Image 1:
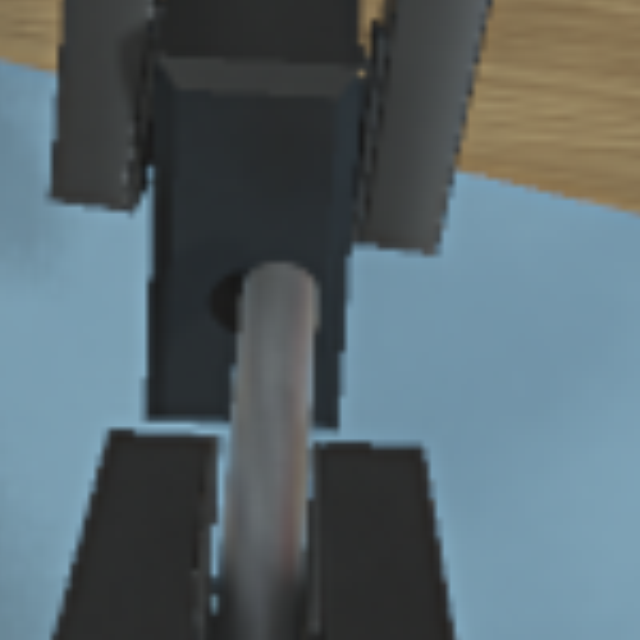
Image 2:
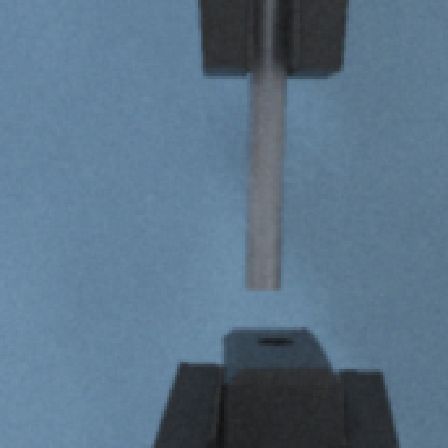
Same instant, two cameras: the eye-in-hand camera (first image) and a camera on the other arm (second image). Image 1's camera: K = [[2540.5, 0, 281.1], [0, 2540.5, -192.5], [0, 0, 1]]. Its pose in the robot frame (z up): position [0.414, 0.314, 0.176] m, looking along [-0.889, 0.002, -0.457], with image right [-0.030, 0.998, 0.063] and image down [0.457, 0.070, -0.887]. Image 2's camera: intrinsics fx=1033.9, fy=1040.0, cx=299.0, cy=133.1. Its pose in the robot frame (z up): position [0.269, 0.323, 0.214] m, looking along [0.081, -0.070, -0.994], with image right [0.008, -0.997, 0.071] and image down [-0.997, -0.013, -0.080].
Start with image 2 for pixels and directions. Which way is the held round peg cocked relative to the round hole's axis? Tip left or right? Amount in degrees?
left, 1°
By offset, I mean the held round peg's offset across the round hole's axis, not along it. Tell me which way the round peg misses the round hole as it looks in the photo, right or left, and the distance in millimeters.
Left, 2.1 millimeters
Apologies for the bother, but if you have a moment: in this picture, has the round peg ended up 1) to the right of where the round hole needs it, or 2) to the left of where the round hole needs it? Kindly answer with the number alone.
2
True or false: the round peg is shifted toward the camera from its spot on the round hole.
True
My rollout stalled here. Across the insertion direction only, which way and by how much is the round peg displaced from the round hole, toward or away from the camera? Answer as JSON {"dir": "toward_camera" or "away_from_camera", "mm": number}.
{"dir": "toward_camera", "mm": 7.5}
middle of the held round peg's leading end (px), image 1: (279, 294)
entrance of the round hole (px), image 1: (246, 303)
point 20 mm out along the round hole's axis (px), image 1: (236, 456)
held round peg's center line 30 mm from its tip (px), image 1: (262, 547)
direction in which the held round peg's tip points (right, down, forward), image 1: [0.04, -0.38, 0.92]
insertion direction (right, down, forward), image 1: [0.02, -0.39, 0.92]
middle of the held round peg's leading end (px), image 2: (262, 288)
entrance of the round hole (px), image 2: (275, 341)
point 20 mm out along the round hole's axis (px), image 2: (277, 216)
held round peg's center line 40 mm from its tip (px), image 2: (269, 26)
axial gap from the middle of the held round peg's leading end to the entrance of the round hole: 9.5 mm
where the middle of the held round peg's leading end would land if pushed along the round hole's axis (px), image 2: (261, 351)
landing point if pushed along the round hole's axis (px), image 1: (282, 227)
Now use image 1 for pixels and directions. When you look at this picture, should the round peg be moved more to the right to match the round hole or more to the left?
left
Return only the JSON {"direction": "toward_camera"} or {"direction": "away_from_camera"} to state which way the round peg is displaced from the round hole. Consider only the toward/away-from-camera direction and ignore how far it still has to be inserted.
{"direction": "toward_camera"}
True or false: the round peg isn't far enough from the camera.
True
